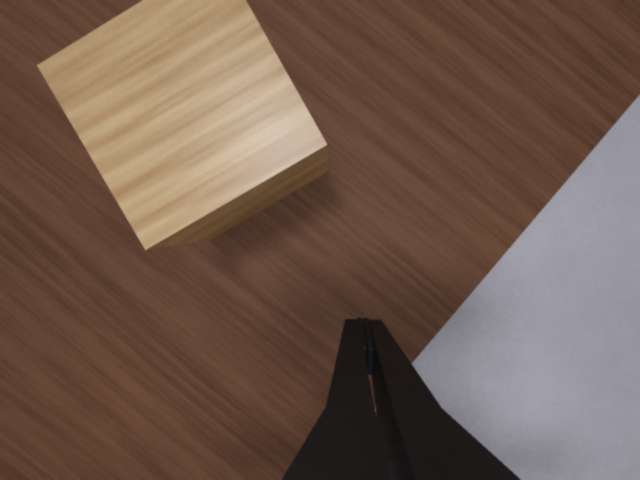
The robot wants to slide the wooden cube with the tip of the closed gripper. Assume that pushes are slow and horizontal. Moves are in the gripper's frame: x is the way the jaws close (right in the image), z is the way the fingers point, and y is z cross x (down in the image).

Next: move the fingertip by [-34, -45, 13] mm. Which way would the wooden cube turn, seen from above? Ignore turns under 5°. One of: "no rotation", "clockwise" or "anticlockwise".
no rotation
